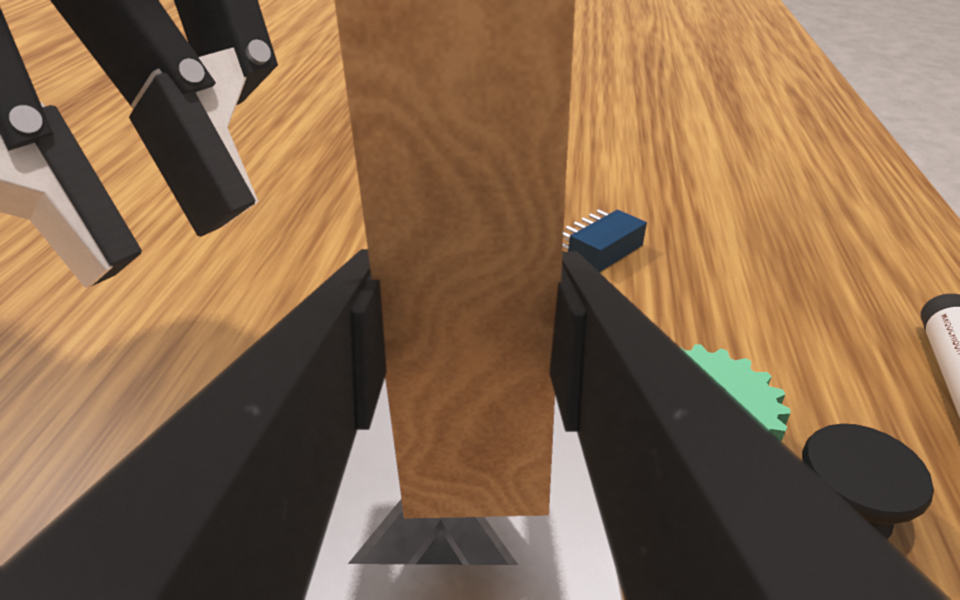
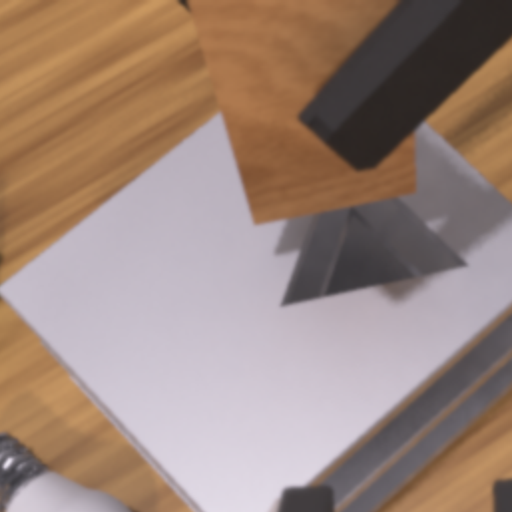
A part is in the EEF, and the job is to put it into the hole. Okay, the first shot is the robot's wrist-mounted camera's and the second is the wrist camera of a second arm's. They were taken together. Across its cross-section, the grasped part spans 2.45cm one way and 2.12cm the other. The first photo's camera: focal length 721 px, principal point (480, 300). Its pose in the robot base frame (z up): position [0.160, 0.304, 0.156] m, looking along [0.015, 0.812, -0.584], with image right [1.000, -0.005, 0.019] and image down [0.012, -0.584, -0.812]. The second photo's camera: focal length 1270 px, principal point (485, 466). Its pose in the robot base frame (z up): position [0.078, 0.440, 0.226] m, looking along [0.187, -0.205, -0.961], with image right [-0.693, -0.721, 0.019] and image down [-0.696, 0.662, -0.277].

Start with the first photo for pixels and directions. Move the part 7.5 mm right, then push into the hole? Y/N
No. That move goes the wrong way. Tilt the part's top 2.4 degrees right, pivoting on its tip. Shift the part 7.5 mm left. Then push it straight in.
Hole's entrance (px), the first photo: (435, 523)
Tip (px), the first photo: (476, 483)
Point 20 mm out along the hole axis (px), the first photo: (433, 449)
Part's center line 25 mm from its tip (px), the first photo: (472, 378)
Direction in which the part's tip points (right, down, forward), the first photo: [0.02, 0.81, 0.58]
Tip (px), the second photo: (325, 167)
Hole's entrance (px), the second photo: (363, 236)
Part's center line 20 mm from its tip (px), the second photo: (314, 96)
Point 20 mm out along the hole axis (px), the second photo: (352, 173)
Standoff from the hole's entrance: 11.7 mm
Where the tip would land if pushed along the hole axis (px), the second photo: (333, 204)
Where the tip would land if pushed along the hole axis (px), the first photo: (475, 525)
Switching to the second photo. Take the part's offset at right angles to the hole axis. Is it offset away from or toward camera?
Away
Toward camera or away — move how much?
6.5 mm toward the camera.
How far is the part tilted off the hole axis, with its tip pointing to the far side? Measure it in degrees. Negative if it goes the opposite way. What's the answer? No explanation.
2.0
